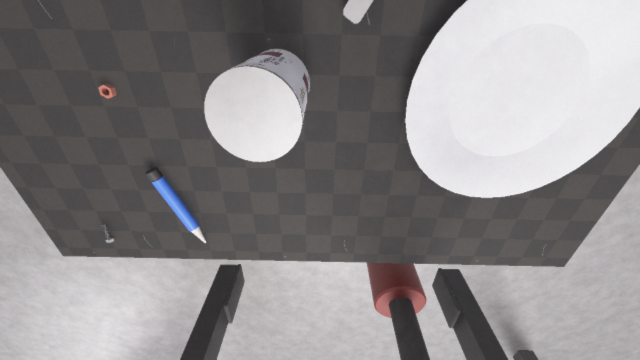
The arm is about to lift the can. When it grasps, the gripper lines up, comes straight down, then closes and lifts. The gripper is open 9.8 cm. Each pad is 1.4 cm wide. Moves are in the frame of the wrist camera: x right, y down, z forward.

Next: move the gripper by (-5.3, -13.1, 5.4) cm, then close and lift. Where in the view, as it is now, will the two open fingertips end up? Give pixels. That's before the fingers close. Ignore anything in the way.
(191, 64) and (327, 66)

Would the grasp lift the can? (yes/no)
no

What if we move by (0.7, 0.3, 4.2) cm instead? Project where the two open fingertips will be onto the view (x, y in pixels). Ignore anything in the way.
(271, 255) and (417, 258)

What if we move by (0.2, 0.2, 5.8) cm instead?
(268, 247) and (402, 249)

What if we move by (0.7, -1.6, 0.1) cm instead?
(257, 242) and (447, 245)

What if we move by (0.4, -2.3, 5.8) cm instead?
(271, 213) and (405, 216)

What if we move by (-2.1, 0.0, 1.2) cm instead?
(211, 265) and (387, 268)

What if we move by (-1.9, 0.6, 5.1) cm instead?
(237, 255) and (376, 257)

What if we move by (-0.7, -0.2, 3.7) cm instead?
(249, 250) and (399, 253)
